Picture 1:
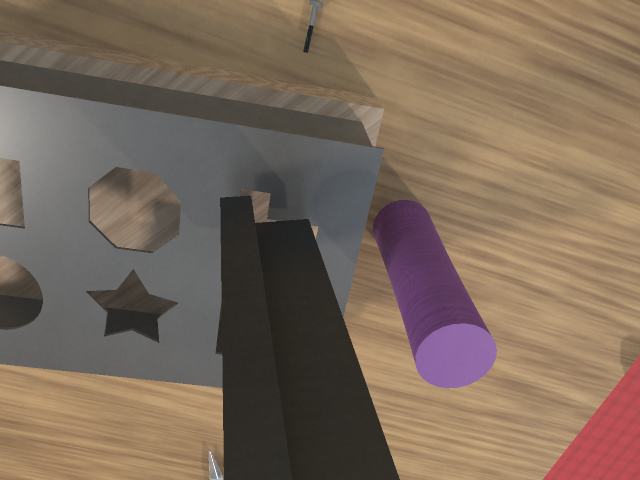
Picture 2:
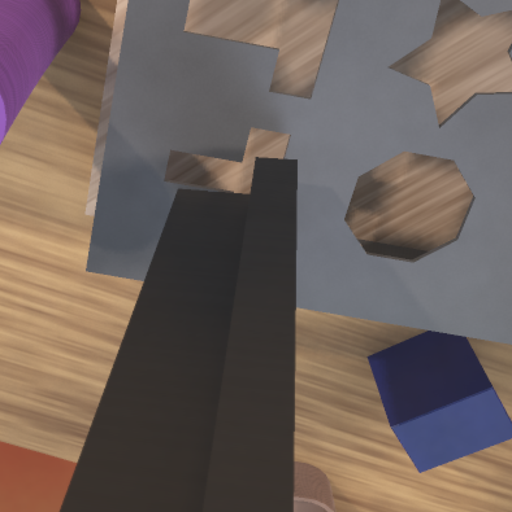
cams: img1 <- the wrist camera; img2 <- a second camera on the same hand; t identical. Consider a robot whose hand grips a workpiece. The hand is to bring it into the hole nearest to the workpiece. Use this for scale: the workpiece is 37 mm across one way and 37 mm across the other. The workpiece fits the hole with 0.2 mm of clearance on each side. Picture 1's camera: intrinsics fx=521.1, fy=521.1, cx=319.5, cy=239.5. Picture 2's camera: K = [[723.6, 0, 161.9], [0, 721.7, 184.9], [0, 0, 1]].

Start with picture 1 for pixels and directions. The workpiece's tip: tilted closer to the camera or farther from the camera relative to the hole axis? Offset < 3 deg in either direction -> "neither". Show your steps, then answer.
Tip at (266,233)
50 mm back along its center line: (278,298)
If it were straight, that would be at (259,296)
The difference has a component of 1.0 px farther from the camera
At about 2.38 px/mm, that's 1.0 / 2.38 = 0.4 mm
Its tail end leans asin(0.4 / 50) = 0° that way
Final answer: neither
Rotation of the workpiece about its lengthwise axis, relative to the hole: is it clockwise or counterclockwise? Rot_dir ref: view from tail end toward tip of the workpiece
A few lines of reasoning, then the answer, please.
Across its tip, its midline runs from (223,236) to (308,230)
Matched to the hole, that would run from (223,230) to (308,236)
So it's rolled about 10° counterclockwise
Final answer: counterclockwise
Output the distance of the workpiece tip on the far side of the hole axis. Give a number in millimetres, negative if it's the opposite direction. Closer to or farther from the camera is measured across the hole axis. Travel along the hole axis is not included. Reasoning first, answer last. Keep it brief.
Picture 1: tip at (266,233), hole at (276,232)
Picture 2: tip at (234,208), hole at (222,175)
Let g be the gap along the axis, d the offset away from picture 1's camera, and s the offset to the right in picture 1
s ≈ -4.4 mm
In picture 1 it looks 1.0 mm out along the axis: 0.44 g + 0.9 d + 0.02 s = 1.0
In picture 2 it looks 11.0 mm out along the axis: 0.43 g - 0.88 d - 0.21 s = 11.0
Solving: g = 12.9 mm, d = -5.1 mm
Final answer: -5.1
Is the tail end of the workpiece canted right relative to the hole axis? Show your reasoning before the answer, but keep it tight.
Tip at (266,233)
50 mm back along its center line: (278,298)
If it were straight, that would be at (259,296)
The difference has a component of 19.3 px right
At about 2.84 px/mm, that's 19.3 / 2.84 = 6.8 mm
Its tail end leans asin(6.8 / 50) = 8° that way, so its tip points left
Final answer: yes
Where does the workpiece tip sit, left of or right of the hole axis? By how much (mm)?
left, 4.4 mm
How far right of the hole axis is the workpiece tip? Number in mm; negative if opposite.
-4.4
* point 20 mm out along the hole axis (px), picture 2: (224,203)
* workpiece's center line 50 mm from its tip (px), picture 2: (218,293)
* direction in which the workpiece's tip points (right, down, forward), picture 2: [0.17, -0.41, 0.90]
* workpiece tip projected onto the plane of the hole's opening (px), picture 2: (232,191)
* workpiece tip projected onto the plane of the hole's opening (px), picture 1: (268,221)
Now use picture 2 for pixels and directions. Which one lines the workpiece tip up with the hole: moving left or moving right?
left
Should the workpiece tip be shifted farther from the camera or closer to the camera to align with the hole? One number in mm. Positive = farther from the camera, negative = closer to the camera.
-6.1
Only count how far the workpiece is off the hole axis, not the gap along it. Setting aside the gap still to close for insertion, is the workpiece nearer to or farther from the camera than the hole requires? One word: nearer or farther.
farther
